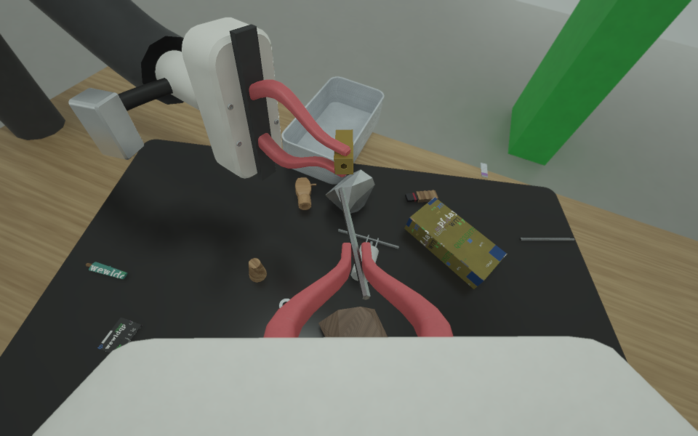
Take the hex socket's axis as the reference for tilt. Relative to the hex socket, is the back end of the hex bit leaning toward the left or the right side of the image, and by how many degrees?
Toward the right side, 10 degrees
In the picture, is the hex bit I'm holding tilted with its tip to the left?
Yes
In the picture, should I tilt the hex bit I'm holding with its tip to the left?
No
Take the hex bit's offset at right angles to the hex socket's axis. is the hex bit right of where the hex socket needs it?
no
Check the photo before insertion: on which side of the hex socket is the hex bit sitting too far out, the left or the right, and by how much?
The left, 1.3 mm
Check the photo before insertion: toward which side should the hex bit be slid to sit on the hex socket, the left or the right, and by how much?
The right, 1.3 mm
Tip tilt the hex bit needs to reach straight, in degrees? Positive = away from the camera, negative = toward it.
-2°
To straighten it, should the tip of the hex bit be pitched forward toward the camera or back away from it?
The tip should be pitched forward toward the camera.
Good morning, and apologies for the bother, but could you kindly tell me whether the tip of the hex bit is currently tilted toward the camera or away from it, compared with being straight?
Away
